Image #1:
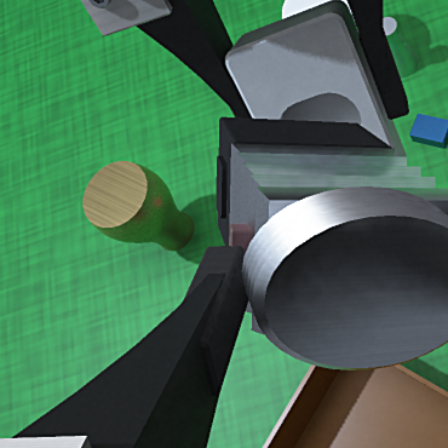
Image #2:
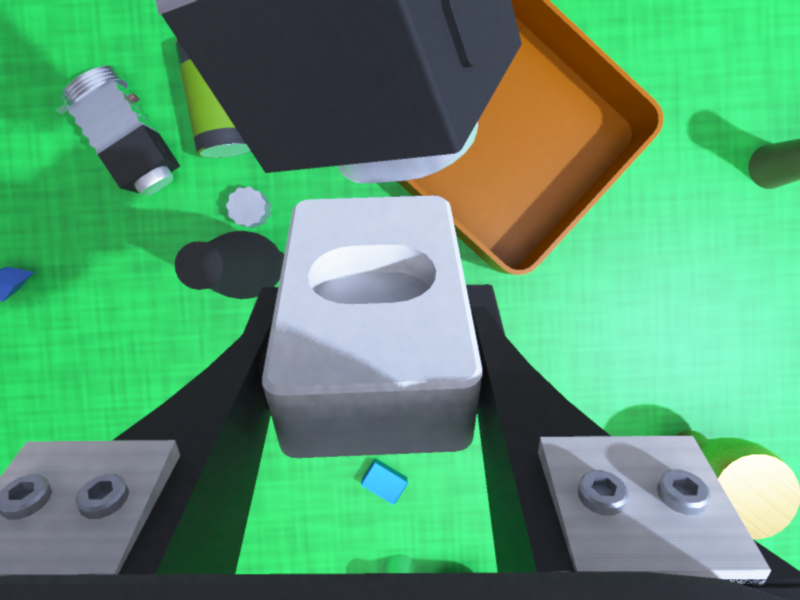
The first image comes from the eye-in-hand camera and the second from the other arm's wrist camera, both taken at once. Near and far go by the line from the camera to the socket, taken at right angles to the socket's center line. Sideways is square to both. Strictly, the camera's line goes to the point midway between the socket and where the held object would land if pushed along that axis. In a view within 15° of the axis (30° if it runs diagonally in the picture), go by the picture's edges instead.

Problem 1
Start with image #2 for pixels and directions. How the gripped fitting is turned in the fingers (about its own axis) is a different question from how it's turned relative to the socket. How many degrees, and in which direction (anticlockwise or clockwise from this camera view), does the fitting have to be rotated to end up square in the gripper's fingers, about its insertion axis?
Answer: 9°, anticlockwise
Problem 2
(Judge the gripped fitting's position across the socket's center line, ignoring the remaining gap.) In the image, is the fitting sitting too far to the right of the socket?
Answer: Yes
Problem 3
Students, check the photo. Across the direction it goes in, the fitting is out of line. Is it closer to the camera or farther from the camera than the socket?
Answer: Closer
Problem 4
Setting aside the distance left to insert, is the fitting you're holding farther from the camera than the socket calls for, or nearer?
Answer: Nearer
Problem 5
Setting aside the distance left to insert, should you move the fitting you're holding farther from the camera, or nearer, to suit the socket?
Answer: Farther
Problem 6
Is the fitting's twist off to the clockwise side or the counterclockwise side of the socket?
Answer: clockwise
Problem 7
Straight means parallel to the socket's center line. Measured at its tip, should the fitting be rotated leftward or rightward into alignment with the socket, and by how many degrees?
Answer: Leftward, 22°
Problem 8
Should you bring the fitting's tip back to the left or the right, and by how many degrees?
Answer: The left, 22°
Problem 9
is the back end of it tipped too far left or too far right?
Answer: left
